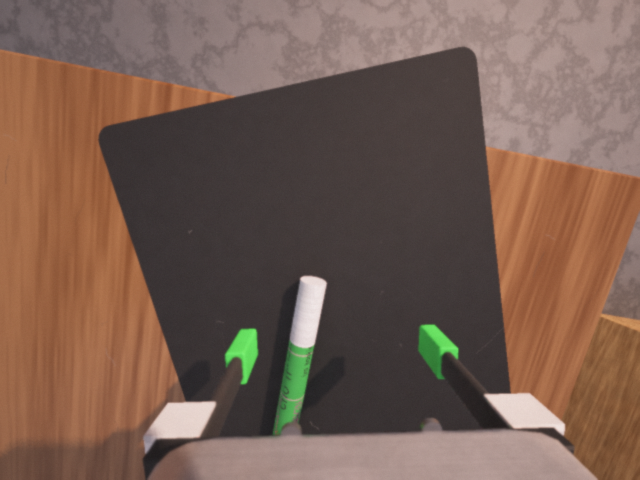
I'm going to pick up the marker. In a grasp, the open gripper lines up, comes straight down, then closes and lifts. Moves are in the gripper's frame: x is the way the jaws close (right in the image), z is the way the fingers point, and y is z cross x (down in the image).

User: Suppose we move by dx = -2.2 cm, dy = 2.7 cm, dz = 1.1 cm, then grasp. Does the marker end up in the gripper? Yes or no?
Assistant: No

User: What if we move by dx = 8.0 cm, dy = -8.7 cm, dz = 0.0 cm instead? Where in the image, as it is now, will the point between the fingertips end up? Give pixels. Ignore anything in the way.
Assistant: (513, 159)

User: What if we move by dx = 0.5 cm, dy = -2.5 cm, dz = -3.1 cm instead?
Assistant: (359, 326)
